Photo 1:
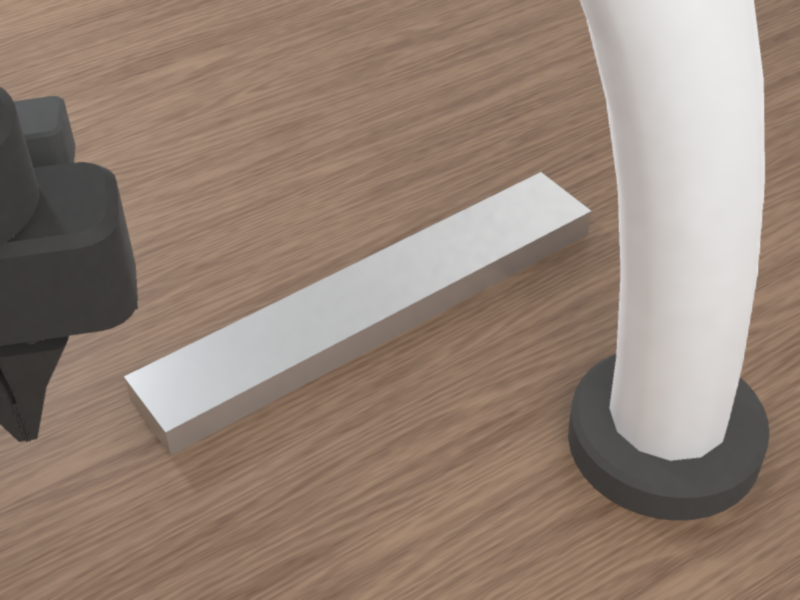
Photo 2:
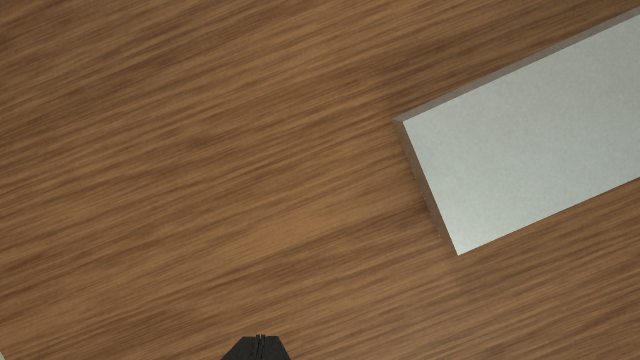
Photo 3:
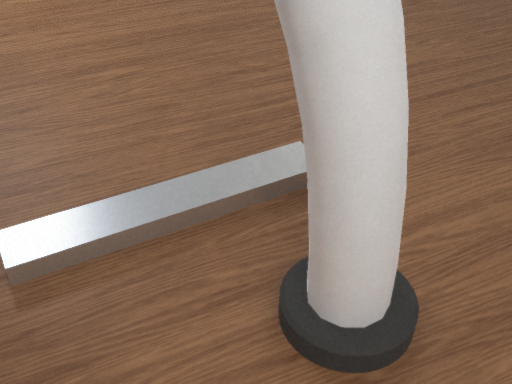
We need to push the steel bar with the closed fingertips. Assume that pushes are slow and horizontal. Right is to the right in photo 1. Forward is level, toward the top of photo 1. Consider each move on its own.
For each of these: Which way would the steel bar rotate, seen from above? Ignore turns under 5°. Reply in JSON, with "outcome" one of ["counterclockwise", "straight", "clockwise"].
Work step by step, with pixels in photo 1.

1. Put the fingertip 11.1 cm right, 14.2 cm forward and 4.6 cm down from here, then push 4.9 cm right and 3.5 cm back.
Center of mass: [373, 300]
Path: [314, 272] to [406, 319]
Looking along the push, its line passes 0.1 cm left of the center of mass.
That leaves almost no lever to turn it.
Answer: {"outcome": "straight"}

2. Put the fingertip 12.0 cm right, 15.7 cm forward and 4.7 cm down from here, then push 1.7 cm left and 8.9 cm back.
Center of mass: [373, 300]
Path: [332, 254] to [290, 376]
Looking along the push, its line passes 3.0 cm right of the center of mass.
Pushing on the right turns it counterclockwise.
Answer: {"outcome": "counterclockwise"}

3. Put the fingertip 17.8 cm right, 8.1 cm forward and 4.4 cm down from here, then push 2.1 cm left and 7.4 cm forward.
Center of mass: [373, 300]
Path: [441, 354] to [399, 254]
Looking along the push, its line passes 2.3 cm right of the center of mass.
Pushing on the right turns it counterclockwise.
Answer: {"outcome": "counterclockwise"}

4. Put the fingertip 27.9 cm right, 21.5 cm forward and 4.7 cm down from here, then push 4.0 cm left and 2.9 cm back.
Center of mass: [373, 300]
Path: [611, 184] to [547, 217]
The line of the push goes through the center of mass.
That leaves almost no lever to turn it.
Answer: {"outcome": "straight"}

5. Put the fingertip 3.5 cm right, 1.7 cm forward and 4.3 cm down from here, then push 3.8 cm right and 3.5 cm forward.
Center of mass: [373, 300]
Path: [134, 457] to [224, 398]
The line of the push goes through the center of mass.
That leaves almost no lever to turn it.
Answer: {"outcome": "straight"}
